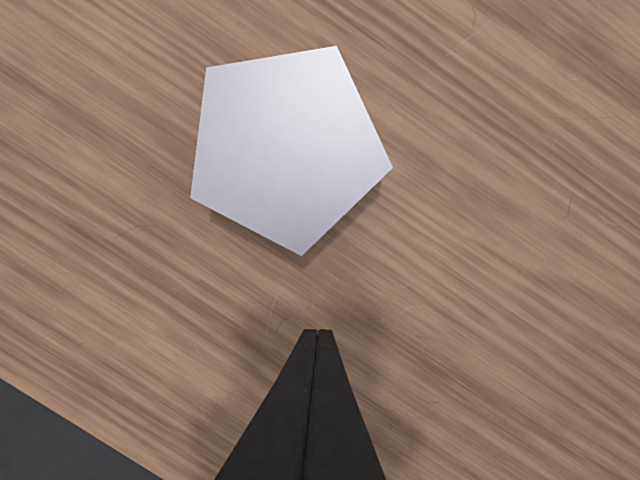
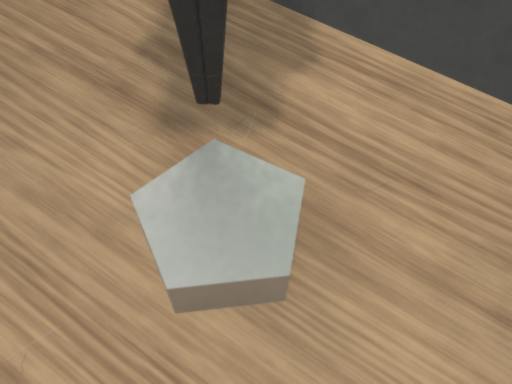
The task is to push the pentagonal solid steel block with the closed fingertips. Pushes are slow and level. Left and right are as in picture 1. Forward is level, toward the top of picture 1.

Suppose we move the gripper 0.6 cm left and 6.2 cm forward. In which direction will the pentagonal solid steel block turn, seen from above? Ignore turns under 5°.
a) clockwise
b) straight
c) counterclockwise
b
